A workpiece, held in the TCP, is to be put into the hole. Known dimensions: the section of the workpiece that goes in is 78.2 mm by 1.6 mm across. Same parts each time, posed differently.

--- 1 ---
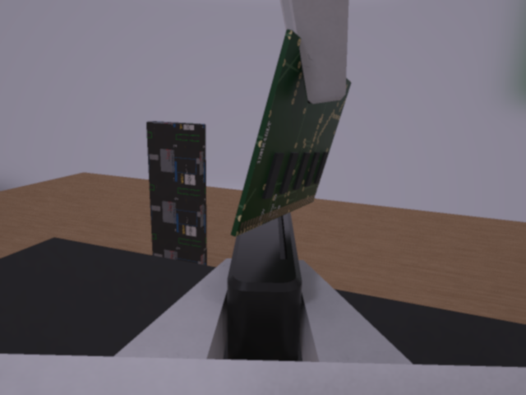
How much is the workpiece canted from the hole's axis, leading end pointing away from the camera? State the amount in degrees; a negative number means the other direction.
-3
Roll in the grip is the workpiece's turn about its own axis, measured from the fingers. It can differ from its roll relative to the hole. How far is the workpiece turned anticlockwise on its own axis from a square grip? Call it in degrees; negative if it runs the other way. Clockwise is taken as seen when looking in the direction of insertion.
-24
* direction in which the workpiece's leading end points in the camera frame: [-0.27, 0.94, 0.23]

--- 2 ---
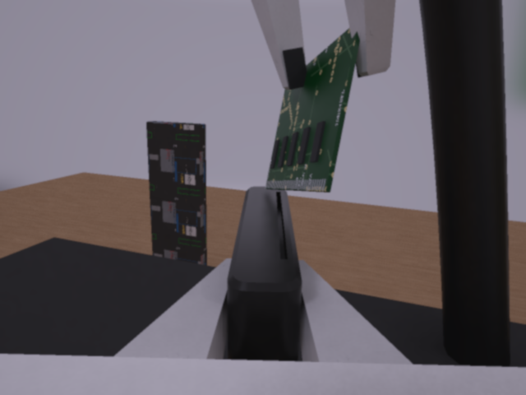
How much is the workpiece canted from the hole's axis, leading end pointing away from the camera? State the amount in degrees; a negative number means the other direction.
-18
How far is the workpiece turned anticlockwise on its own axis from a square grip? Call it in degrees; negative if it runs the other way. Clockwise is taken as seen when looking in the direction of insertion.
-17
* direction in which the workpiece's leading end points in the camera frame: [-0.19, 0.98, -0.01]

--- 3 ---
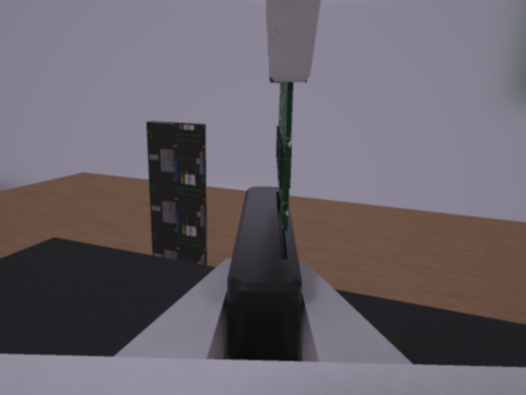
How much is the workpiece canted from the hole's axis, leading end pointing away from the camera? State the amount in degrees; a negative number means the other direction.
0
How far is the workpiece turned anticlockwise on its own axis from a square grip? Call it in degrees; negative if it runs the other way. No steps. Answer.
0
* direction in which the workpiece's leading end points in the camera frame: [-0.02, 0.96, 0.28]

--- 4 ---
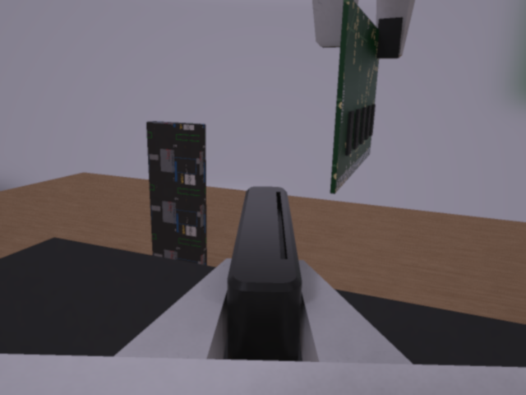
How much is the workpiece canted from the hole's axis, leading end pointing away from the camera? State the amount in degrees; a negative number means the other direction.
0
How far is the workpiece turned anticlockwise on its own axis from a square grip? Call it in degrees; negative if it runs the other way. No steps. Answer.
11
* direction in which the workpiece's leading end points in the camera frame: [-0.02, 0.96, 0.28]
